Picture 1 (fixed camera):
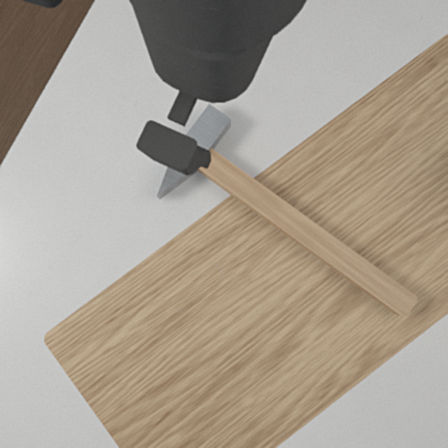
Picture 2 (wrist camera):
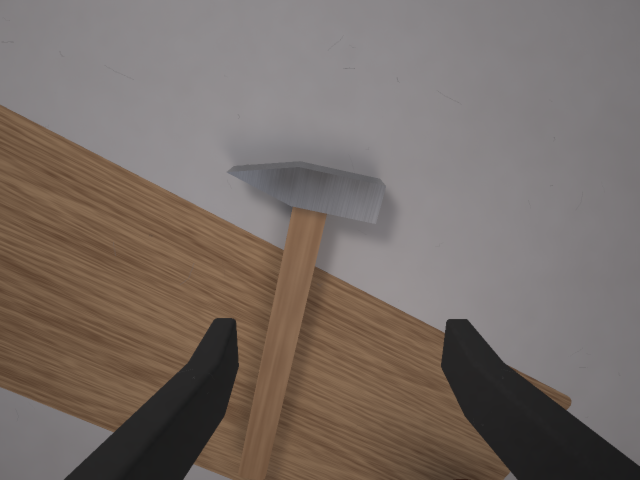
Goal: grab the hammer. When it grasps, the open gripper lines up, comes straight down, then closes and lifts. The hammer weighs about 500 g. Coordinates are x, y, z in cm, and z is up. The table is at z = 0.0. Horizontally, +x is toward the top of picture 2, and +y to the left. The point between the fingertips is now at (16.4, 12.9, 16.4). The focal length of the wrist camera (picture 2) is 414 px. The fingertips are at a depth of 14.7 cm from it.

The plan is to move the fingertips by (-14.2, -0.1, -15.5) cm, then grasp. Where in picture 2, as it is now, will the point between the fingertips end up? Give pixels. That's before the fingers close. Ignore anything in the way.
(328, 388)

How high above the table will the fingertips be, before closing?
0.9 cm

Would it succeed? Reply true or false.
false
